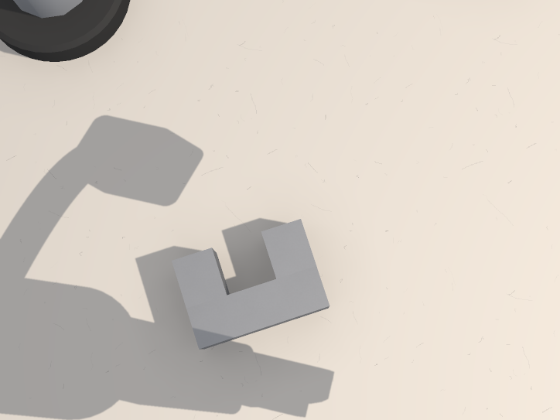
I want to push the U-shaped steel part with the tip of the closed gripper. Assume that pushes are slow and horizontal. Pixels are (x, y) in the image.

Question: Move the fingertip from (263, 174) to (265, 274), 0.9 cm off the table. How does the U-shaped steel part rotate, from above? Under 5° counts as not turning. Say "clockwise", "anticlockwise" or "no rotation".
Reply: clockwise
